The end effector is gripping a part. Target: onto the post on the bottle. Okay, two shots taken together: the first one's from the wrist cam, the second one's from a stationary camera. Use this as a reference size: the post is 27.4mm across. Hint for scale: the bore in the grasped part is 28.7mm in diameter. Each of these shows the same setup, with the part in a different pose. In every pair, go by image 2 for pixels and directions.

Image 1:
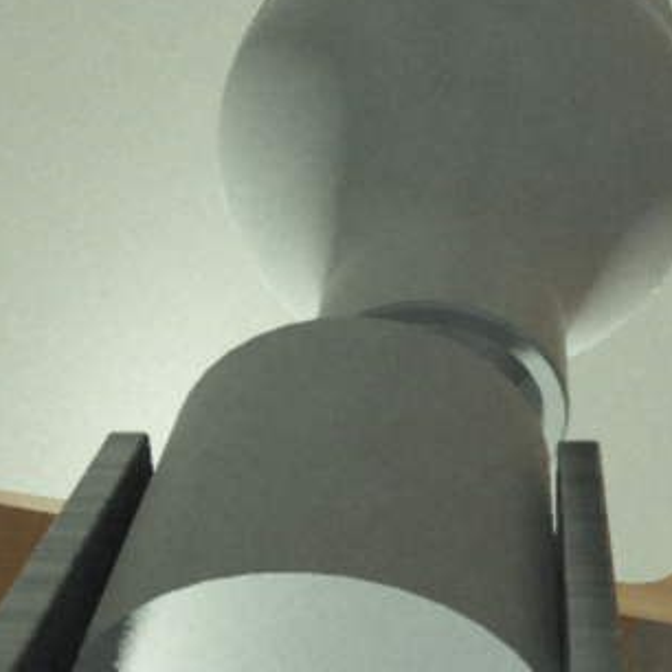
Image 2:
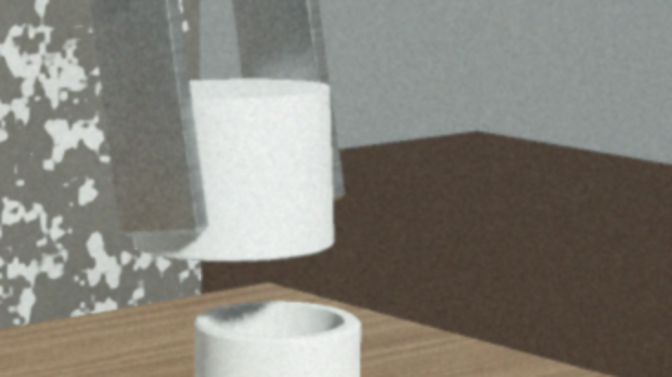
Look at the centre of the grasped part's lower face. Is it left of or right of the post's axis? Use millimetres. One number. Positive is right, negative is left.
-7.2
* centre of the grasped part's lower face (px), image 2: (233, 244)

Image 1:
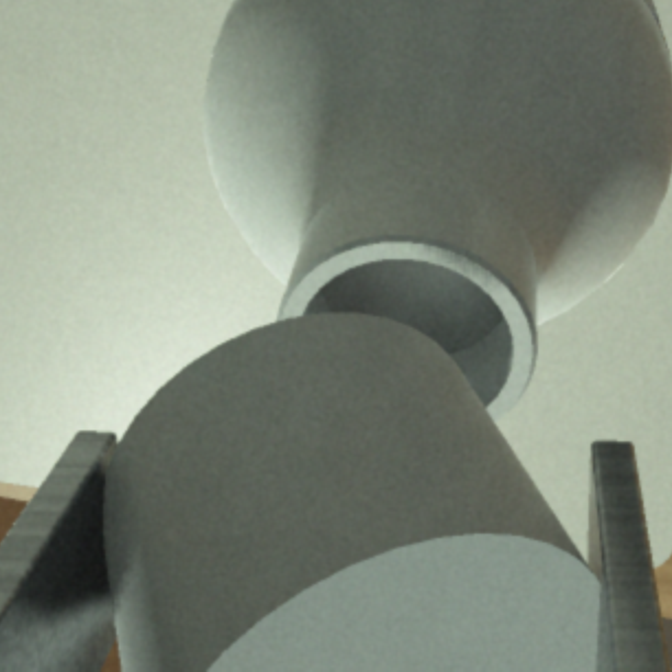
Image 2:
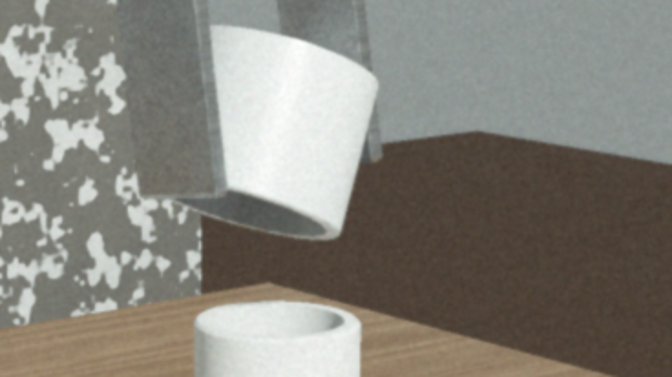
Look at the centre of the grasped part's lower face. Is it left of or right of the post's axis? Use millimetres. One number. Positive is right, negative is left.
-5.8
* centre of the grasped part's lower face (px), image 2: (241, 208)

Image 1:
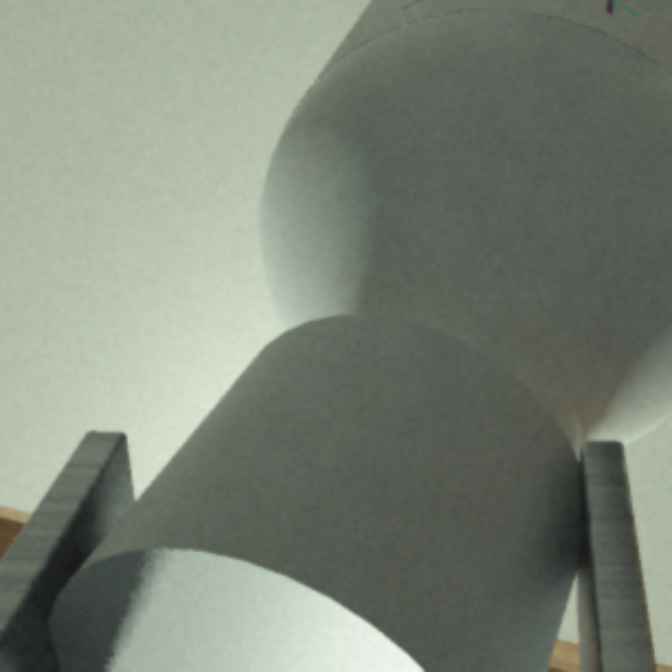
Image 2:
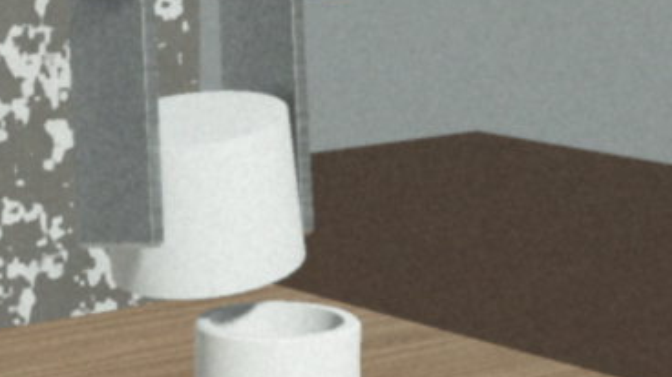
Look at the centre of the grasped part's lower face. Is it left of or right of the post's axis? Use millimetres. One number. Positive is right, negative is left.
-11.5
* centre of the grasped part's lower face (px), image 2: (207, 265)

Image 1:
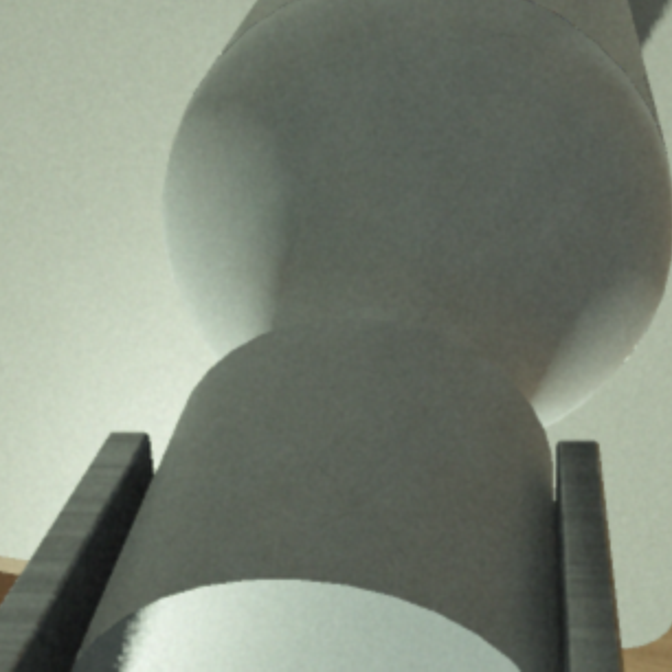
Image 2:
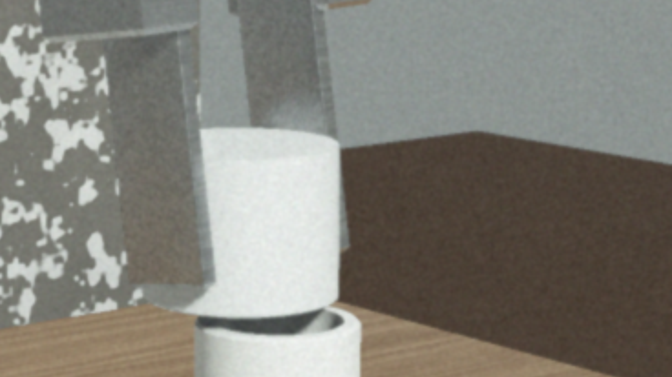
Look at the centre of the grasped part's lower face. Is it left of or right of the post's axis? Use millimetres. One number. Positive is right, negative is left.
-6.2
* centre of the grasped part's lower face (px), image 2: (239, 295)

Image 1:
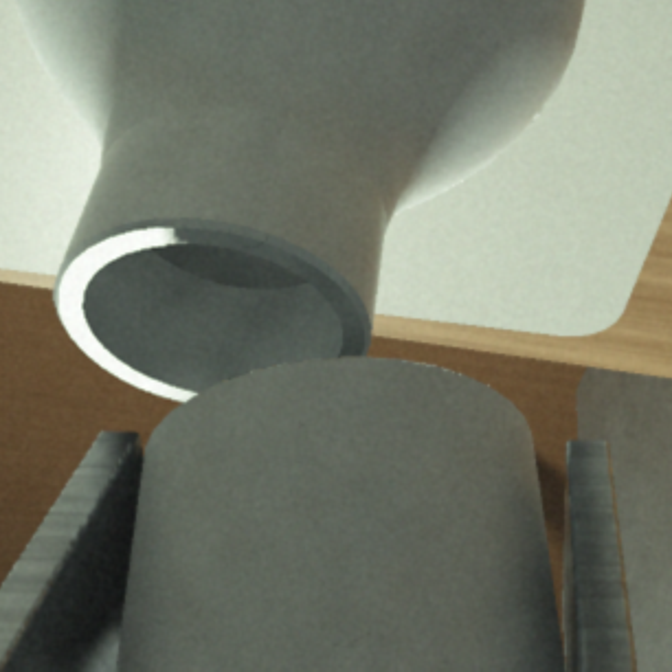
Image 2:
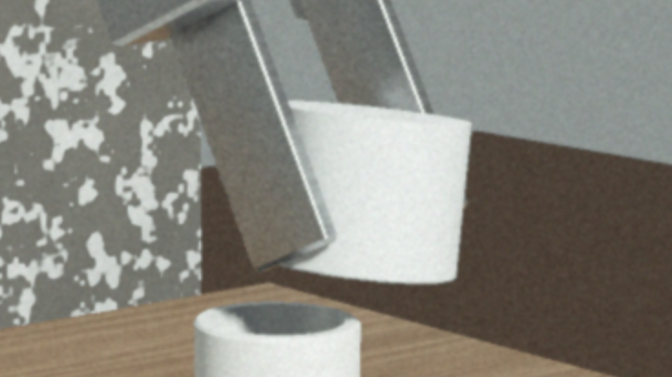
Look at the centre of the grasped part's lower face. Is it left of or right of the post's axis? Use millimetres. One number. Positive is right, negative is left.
13.0
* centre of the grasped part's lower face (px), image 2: (356, 266)
